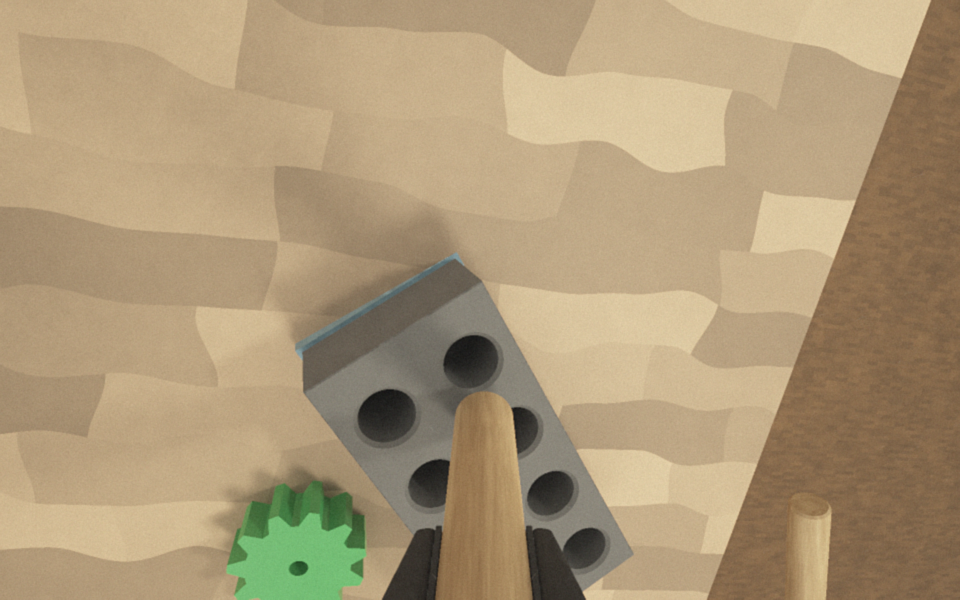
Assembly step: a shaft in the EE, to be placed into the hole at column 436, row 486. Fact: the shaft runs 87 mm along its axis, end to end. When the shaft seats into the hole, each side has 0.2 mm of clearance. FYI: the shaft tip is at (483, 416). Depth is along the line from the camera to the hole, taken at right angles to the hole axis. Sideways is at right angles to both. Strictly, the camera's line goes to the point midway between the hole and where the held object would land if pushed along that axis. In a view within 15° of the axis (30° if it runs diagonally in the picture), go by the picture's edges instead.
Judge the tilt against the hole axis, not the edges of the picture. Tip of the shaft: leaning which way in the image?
Right
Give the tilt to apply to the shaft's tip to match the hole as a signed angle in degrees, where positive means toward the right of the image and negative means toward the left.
-15°
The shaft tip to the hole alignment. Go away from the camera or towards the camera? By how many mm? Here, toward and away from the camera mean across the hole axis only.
20.0 mm away
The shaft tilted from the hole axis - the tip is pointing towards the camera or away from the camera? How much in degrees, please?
9 deg away
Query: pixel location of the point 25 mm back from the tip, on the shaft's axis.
(483, 458)
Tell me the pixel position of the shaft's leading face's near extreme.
(474, 394)
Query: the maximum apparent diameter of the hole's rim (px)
57
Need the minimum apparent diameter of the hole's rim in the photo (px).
46
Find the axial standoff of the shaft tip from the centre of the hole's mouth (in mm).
7.7
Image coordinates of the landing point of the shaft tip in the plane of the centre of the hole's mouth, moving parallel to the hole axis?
(476, 405)
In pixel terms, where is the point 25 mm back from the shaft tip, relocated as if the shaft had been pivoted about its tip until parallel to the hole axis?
(511, 458)
